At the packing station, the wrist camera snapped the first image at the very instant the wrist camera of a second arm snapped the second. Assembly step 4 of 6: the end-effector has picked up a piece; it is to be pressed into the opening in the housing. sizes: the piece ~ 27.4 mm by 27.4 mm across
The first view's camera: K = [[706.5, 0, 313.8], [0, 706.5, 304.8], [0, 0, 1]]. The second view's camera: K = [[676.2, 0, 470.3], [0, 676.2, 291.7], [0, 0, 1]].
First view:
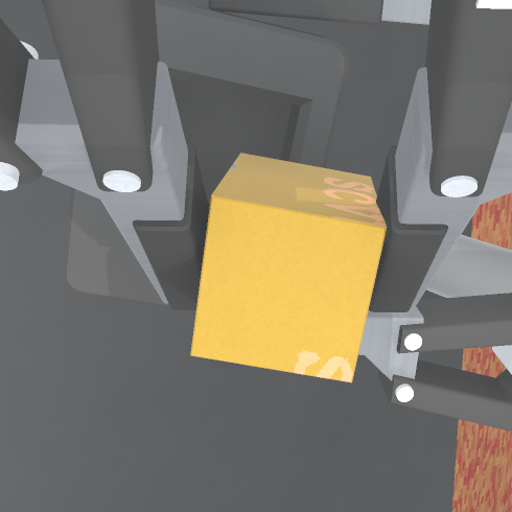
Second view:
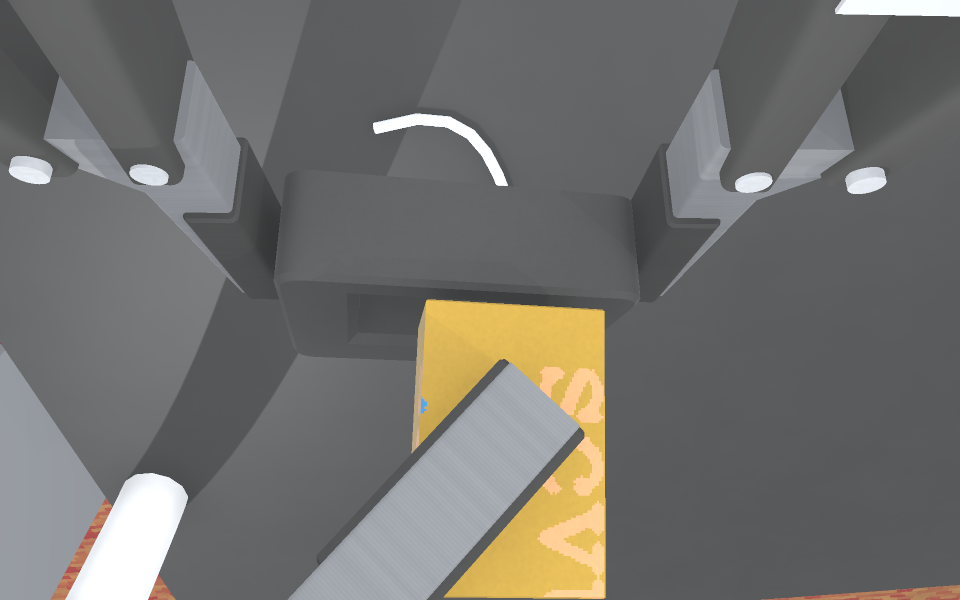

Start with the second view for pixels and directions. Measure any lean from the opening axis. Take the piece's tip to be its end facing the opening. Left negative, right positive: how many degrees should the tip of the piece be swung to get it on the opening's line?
-2°
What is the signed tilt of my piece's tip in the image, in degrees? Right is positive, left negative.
2°
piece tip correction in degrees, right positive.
-2
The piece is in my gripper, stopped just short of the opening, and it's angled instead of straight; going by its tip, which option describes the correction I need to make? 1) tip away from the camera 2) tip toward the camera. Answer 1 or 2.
1
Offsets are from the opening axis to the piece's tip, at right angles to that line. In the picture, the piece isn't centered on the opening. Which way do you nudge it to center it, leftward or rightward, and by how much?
Leftward, 12.9 mm
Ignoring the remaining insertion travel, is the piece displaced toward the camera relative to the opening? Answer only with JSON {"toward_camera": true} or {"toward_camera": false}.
{"toward_camera": true}
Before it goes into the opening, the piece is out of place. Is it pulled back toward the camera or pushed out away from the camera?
Pulled back
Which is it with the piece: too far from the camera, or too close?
Too close to the camera, 15.8 mm.
